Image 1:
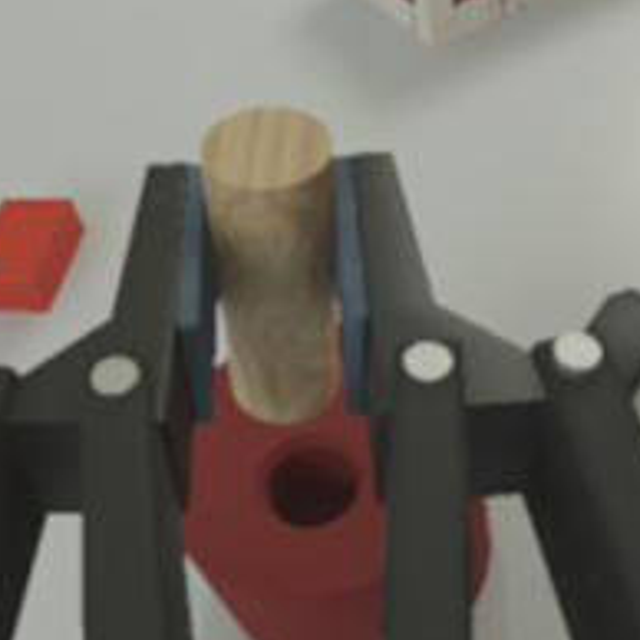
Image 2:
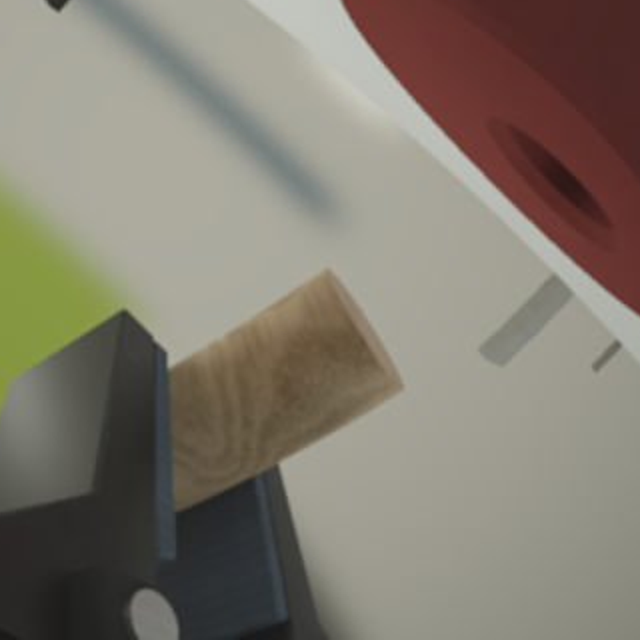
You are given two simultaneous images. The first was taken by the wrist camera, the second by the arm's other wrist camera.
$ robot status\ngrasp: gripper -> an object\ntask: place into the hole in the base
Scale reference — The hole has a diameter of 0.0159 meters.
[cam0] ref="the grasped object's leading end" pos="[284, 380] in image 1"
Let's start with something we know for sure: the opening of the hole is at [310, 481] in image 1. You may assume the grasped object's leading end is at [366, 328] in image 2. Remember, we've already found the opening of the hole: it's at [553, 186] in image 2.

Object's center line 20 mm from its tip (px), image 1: [277, 288]
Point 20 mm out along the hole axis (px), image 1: [283, 417]
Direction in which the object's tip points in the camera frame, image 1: [0.05, 0.73, 0.68]
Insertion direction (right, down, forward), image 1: [0.22, 0.68, 0.70]
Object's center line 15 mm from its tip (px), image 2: [249, 400]
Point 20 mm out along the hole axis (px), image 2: [413, 330]
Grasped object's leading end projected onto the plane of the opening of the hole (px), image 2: [526, 165]
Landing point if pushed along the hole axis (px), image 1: [316, 460]
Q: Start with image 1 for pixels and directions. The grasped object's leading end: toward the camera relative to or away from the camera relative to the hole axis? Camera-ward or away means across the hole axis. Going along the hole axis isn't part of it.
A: Away
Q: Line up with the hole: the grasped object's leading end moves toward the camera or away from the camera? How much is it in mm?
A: 3 mm toward
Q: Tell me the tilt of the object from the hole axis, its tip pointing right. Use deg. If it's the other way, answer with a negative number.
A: -10.3
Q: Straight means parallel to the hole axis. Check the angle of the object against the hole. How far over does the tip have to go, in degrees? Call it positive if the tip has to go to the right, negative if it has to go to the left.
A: +10.3°
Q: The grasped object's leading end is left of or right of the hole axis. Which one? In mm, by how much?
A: 2 mm right
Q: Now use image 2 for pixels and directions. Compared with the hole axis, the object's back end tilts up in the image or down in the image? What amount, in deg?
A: 9.0° up
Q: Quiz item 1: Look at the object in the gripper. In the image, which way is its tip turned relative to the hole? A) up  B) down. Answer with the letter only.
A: B
